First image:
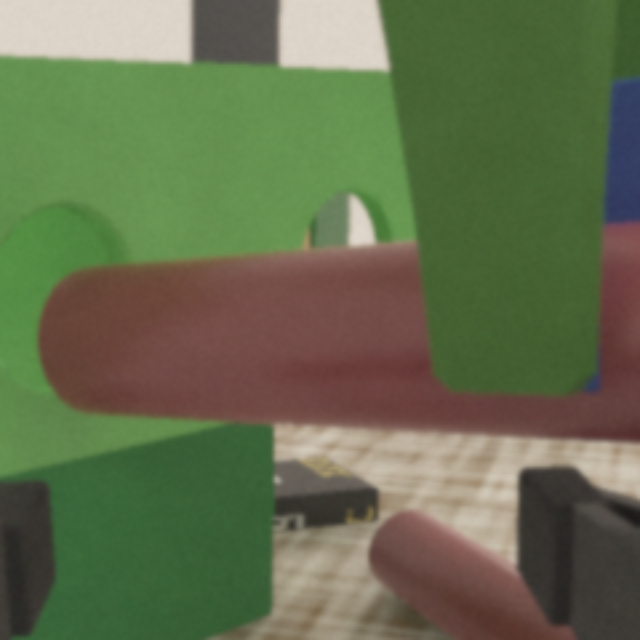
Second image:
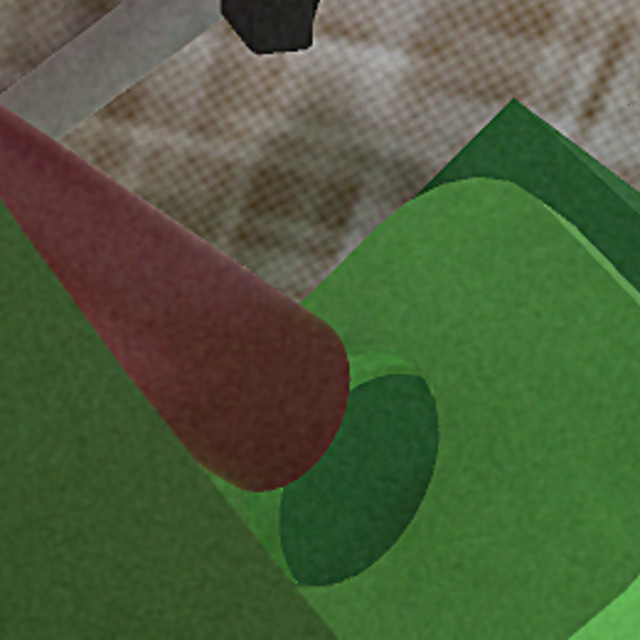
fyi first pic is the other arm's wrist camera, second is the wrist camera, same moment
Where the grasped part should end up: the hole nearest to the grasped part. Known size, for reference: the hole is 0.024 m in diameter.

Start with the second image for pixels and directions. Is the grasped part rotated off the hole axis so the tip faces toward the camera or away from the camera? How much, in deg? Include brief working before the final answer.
If it were straight, the grasped part would be seen about 56° from end-on
It's seen about 49° from end-on
Its tail end leans 56 - 49 = 7° toward the camera, so its tip points away from the camera
Final answer: away, 7 degrees
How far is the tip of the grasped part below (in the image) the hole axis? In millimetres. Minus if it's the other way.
-1.6
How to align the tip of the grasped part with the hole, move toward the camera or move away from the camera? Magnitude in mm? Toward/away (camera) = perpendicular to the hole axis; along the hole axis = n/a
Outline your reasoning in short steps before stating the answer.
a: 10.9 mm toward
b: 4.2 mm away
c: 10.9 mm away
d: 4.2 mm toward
The second image: tip at (273, 398), hole at (334, 460)
The first image: tip at (97, 341), hole at (65, 301)
Let g be the gap along the axis, d the offset away from the second image's camera, and s the offset downward in the second image
s ≈ -1.6 mm
In the second image it looks 7.4 mm out along the axis: 0.8 g + 0.6 d = 7.4
In the first image it looks 4.4 mm across the axis (down is positive): 0.84 d - 0.55 s = 4.4
Solving: g = 6.1 mm, d = 4.2 mm
Final answer: d
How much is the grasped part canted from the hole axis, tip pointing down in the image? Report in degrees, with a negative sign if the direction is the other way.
-2
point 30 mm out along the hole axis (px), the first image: (232, 326)
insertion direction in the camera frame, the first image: [-0.70, -0.19, 0.69]
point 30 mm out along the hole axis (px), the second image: (95, 294)
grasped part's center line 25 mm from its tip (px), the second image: (87, 279)
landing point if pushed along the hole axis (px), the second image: (319, 430)
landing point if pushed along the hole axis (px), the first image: (66, 335)
